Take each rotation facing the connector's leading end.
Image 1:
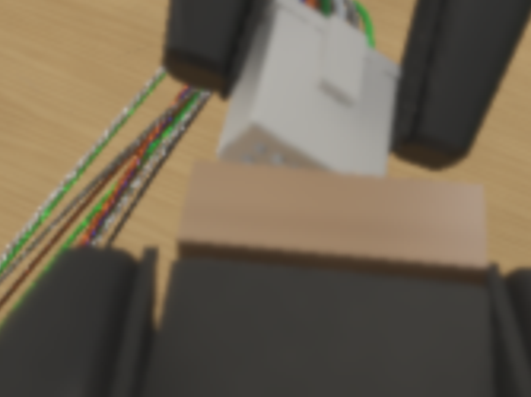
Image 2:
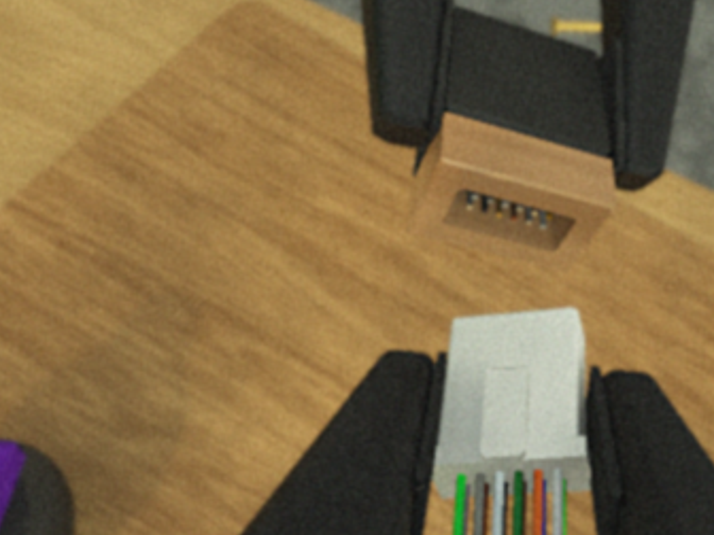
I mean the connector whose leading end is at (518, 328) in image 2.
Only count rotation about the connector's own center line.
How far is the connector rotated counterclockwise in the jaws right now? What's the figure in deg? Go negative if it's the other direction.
-16.5
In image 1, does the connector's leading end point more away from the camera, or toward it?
Toward
